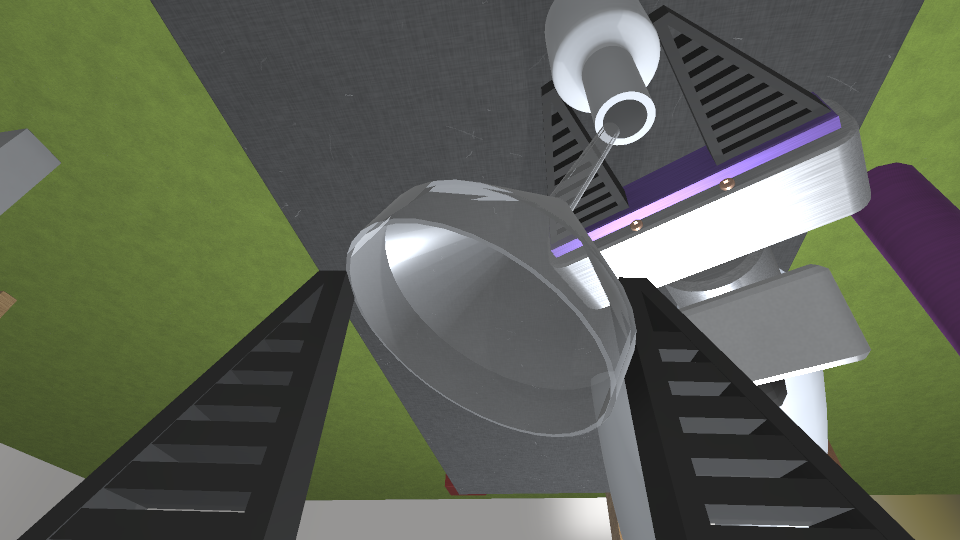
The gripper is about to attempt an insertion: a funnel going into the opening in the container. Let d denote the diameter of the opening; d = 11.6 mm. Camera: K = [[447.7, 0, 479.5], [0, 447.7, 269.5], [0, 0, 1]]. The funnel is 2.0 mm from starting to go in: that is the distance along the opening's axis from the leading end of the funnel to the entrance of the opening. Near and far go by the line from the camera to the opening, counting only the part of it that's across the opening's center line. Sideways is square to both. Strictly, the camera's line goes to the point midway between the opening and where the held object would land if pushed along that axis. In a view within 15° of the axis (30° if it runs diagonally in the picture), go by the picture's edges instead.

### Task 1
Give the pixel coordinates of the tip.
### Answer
(610, 131)
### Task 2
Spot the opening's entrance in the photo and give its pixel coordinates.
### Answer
(624, 119)
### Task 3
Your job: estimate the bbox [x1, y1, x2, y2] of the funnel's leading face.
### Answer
[601, 122, 619, 139]
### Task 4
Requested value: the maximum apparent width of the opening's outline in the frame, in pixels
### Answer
47 px
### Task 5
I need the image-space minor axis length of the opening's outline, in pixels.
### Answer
36 px
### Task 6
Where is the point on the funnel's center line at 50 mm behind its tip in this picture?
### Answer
(534, 242)
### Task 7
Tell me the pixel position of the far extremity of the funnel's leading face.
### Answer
(612, 139)
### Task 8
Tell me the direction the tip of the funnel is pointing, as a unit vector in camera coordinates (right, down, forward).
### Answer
[0.48, -0.64, 0.60]
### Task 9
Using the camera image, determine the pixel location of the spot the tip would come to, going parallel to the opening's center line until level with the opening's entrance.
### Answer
(609, 127)
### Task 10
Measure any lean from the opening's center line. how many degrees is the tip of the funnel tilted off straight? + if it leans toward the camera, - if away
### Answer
-16°
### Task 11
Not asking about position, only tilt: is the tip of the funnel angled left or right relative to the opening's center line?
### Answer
right
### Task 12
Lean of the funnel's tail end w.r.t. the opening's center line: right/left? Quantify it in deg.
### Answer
left, 23°
